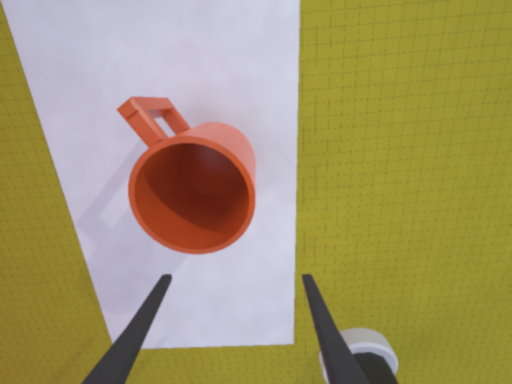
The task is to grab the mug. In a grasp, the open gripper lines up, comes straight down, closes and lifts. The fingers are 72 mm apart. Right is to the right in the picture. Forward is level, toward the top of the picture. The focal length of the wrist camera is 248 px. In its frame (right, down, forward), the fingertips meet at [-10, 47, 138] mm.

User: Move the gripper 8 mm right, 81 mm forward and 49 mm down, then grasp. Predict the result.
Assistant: The fingers miss it, and close on air.
